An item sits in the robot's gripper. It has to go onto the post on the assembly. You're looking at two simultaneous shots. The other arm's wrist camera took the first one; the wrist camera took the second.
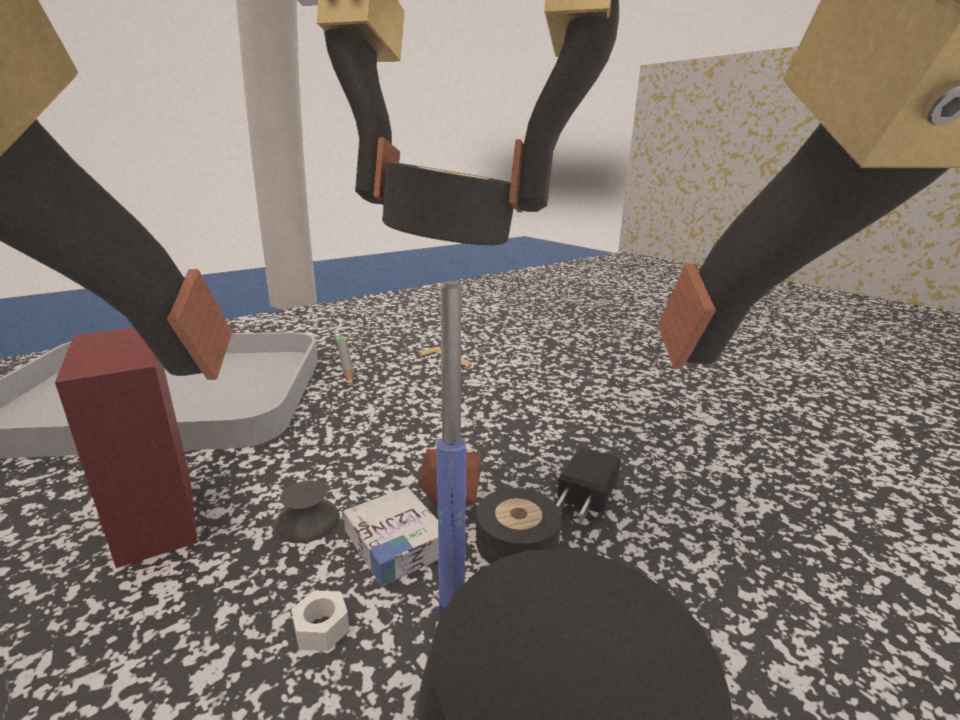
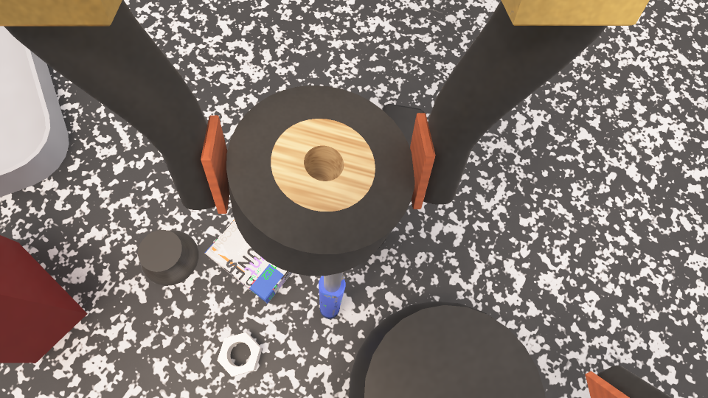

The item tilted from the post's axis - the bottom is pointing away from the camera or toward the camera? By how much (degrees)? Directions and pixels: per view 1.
1 deg toward
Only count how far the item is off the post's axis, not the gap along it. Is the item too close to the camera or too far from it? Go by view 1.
Too far
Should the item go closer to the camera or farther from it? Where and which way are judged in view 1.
Closer
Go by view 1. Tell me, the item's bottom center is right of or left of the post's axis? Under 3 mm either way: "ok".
ok
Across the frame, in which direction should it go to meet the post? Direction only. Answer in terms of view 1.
right
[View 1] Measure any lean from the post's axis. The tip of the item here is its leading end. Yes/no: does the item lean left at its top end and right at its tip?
no
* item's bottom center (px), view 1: [445, 232]
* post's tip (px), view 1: [450, 282]
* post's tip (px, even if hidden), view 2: [335, 248]
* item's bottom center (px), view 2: [314, 197]
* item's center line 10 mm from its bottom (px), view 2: [319, 179]
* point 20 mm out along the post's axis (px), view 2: [337, 228]
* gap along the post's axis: 13.8 mm
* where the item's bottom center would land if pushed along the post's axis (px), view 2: [315, 214]
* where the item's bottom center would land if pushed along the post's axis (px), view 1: [446, 274]
